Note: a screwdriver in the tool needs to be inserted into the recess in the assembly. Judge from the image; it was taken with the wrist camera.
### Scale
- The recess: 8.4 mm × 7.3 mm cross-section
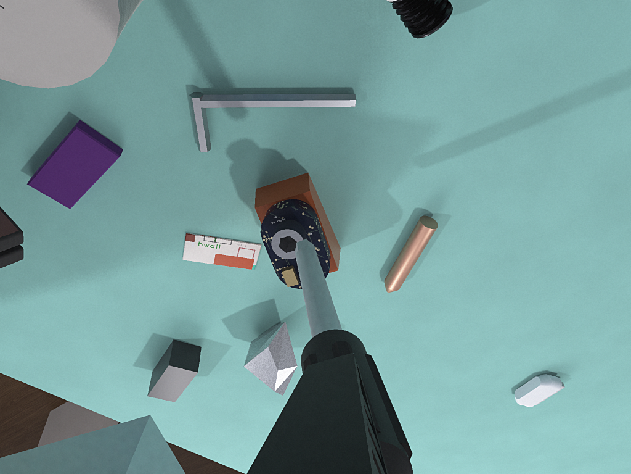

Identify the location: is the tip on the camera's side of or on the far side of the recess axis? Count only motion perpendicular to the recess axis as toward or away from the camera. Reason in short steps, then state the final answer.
Tip at (304, 248), recess at (287, 244)
Gap along the axis ≈ 13.4 mm
Pushed straight in, it lands at (306, 234)
Its miss has a component of 13.3 px towards the camera
Scale that way ≈ 2.1 px/mm
Offset = 13.3 / 2.1 = 6.3 mm
Final answer: Camera's side
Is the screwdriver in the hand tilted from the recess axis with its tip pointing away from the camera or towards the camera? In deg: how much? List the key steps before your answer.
Tip at (304, 248)
50 mm back along its center line: (318, 299)
If it were straight, that would be at (292, 318)
The difference has a component of 21.4 px towards the camera
At about 2.78 px/mm, that's 21.4 / 2.78 = 7.7 mm
Its rear end leans asin(7.7 / 50) = 9° that way, so its tip points away from the camera
Final answer: Away, 9°
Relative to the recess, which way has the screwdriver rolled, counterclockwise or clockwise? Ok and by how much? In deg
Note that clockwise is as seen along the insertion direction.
0°
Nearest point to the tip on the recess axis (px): (284, 258)
